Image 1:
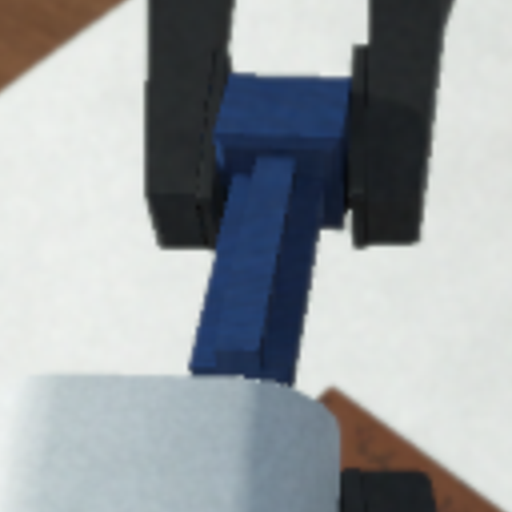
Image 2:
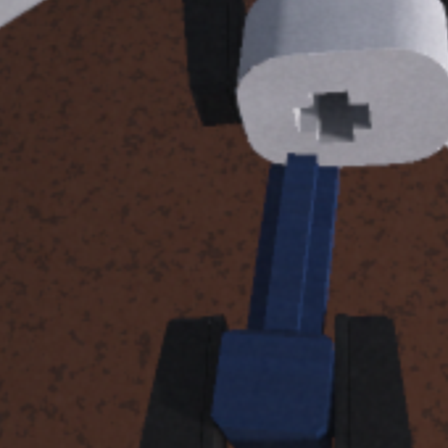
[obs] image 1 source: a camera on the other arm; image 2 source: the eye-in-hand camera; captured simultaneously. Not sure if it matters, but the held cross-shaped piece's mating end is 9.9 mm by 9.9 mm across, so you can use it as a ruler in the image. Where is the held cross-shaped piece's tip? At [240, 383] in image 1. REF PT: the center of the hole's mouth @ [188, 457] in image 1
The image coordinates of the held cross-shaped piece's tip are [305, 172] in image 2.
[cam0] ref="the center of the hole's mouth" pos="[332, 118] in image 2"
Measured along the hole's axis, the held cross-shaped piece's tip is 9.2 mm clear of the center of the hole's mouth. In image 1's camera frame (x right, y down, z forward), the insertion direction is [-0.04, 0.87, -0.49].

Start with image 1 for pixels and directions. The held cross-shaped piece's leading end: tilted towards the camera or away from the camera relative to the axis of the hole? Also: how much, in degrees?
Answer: Towards, 5.2°

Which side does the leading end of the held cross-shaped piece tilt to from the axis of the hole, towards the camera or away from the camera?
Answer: Towards

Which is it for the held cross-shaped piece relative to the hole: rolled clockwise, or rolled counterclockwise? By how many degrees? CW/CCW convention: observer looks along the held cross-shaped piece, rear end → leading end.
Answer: Clockwise, 3.7°

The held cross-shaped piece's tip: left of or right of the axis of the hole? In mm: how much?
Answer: Right, 4 mm

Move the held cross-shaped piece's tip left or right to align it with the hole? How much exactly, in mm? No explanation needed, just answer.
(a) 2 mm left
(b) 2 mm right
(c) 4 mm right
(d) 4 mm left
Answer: d

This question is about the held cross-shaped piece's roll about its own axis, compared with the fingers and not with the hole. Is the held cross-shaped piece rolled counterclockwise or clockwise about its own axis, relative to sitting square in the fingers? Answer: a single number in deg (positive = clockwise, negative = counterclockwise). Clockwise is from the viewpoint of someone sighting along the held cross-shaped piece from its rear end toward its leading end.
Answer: -1.2
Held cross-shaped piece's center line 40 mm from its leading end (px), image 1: [294, 119]
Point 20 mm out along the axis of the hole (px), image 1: [206, 283]
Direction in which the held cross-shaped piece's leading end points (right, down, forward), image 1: [-0.13, 0.81, -0.57]
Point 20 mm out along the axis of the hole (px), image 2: [330, 225]
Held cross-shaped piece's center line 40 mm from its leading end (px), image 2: [273, 438]
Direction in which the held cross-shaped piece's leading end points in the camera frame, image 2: [0.07, -0.92, 0.38]
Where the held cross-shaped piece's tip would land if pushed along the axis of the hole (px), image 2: [307, 126]
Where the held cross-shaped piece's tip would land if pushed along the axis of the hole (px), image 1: [234, 466]

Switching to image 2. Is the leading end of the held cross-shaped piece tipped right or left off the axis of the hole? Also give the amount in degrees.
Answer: Right, 4.1°

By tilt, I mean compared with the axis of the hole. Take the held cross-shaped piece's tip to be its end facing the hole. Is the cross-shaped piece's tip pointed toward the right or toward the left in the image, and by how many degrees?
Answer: Toward the right, 4.1°

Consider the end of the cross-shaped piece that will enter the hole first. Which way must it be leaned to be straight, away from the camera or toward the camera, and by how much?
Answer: Away from the camera, 6.4°

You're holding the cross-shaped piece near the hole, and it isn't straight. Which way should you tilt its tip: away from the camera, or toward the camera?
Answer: away

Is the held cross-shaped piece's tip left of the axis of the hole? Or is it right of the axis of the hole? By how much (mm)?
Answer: Left, 4 mm

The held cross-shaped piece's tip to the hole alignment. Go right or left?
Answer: Right
